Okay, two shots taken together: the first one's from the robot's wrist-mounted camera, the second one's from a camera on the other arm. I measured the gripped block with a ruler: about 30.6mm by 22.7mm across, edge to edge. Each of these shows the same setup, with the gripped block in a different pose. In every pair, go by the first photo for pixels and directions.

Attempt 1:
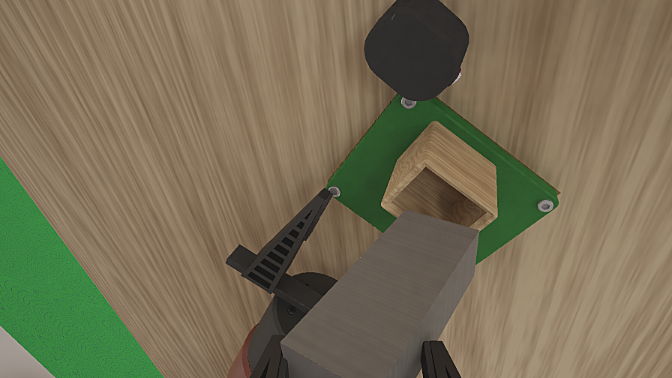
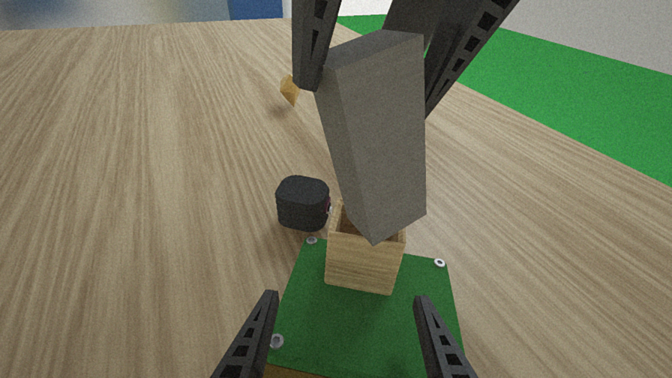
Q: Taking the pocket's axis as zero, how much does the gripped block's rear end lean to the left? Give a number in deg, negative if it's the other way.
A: +18

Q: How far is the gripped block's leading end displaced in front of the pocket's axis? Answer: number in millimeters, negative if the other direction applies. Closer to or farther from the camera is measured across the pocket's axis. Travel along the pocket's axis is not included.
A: -10
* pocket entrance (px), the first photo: (437, 209)
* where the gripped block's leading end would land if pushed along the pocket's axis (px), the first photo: (441, 229)
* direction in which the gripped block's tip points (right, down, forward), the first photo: [0.56, -0.44, 0.70]

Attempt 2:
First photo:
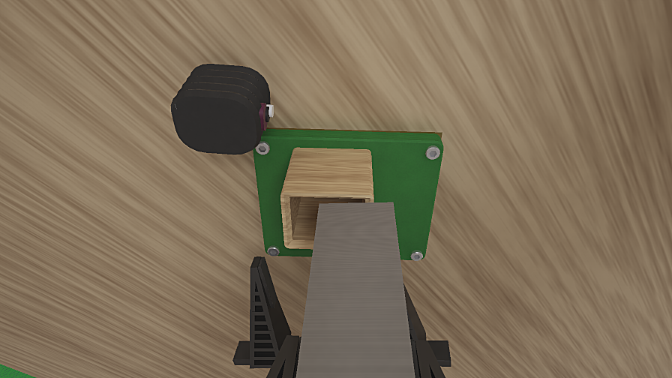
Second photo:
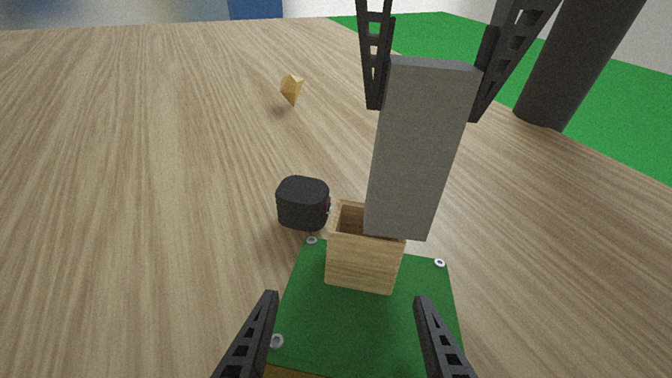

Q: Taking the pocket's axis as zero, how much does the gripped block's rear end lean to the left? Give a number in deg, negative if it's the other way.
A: 0
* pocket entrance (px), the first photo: (327, 223)
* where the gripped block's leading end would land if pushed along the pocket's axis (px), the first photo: (356, 224)
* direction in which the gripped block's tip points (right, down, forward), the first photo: [0.03, -0.55, 0.83]

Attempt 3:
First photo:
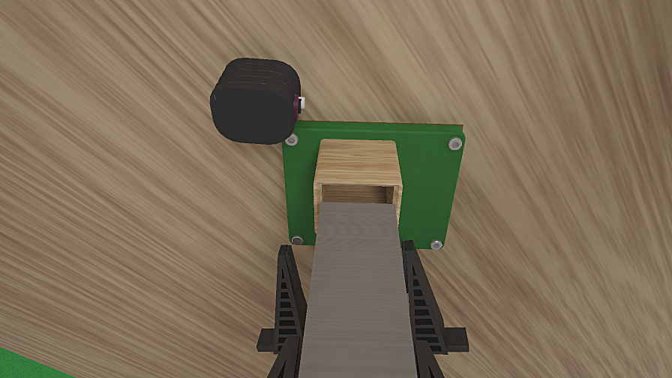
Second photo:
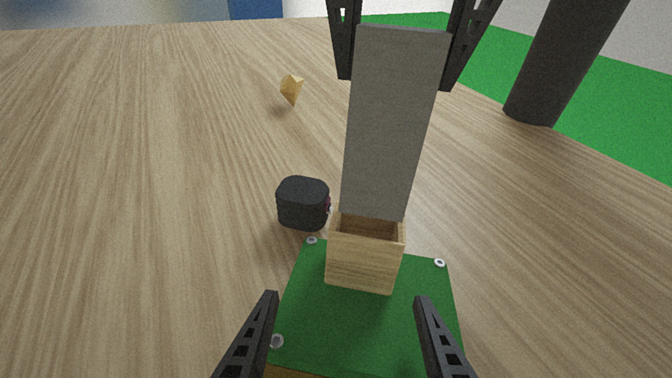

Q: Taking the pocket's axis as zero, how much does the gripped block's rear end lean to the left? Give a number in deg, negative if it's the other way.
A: 0

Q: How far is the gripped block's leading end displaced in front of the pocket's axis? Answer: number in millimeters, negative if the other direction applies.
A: 0
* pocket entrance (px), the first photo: (356, 209)
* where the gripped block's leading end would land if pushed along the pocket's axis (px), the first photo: (356, 209)
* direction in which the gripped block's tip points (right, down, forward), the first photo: [0.03, -0.55, 0.83]
